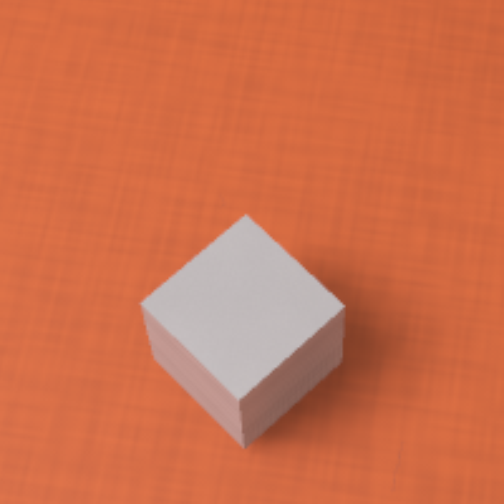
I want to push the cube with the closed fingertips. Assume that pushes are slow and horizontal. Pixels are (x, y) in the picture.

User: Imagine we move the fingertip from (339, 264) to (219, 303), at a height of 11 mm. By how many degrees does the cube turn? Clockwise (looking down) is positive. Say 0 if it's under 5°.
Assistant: -44
